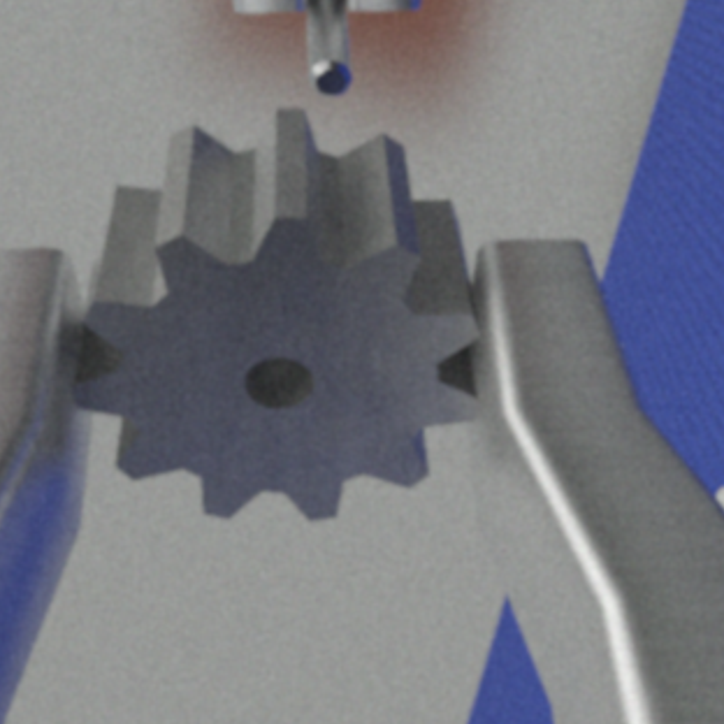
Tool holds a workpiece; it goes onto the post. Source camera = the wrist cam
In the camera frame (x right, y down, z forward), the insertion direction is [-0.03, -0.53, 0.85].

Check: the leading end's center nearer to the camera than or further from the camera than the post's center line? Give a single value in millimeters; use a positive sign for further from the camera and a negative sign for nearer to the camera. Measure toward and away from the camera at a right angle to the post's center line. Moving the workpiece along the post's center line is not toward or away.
-2.7
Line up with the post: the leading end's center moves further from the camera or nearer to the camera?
Further
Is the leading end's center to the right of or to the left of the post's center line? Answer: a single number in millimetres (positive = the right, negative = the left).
-5.9
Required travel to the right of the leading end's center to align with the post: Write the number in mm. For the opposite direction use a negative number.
5.9
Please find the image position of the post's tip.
(330, 82)
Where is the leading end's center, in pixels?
(280, 263)
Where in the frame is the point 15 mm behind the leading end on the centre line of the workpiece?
(279, 376)
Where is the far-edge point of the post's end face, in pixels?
(331, 95)
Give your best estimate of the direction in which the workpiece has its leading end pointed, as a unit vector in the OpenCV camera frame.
[-0.03, -0.52, 0.85]
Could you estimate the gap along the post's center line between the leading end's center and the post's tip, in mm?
37.6 mm
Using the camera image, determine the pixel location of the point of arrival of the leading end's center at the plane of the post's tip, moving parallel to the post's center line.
(281, 64)
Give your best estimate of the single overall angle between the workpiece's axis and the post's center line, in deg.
0.3°
